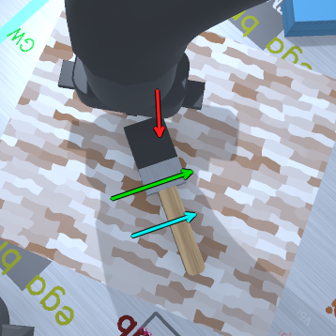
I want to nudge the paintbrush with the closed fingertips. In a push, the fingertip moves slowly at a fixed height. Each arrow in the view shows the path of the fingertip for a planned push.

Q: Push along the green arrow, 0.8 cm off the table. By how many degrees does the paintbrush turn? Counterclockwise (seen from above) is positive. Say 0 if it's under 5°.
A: -33
